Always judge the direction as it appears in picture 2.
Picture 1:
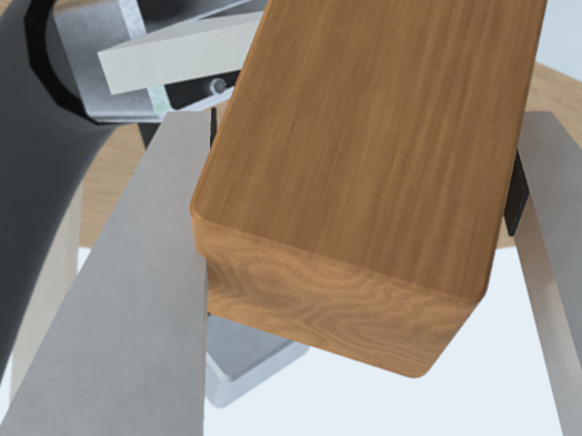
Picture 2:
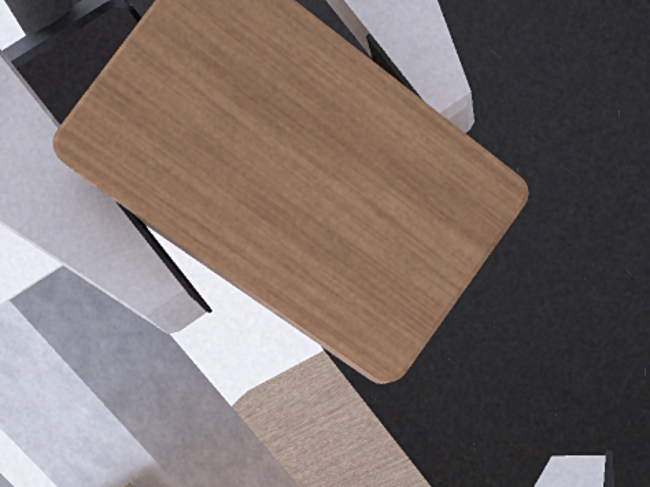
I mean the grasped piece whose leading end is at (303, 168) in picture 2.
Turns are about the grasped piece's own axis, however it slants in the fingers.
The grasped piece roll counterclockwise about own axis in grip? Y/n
Yes
